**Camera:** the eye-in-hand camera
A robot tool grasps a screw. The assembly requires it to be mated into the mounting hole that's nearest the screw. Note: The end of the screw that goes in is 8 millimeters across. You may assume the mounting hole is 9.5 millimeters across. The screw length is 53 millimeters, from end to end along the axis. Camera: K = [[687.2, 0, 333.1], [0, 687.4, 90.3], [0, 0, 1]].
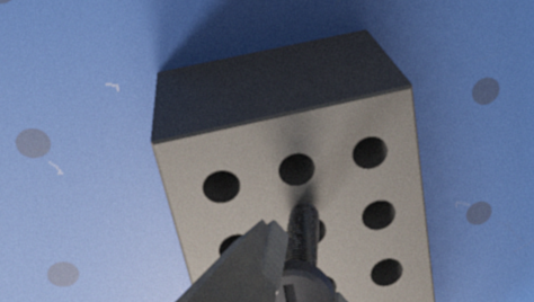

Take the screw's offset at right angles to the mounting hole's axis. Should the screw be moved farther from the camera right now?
Yes

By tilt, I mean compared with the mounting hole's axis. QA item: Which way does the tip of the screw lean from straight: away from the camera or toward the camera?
The tip leans 16.2° away from the camera.

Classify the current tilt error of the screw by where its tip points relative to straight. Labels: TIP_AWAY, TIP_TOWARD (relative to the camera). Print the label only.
TIP_AWAY

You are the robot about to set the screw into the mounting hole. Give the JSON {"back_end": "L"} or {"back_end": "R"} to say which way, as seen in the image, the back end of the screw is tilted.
{"back_end": "L"}

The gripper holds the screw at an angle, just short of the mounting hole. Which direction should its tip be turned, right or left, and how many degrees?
Left, 7.5 degrees

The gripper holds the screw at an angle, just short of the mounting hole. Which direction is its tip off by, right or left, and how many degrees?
Right, 7.5 degrees
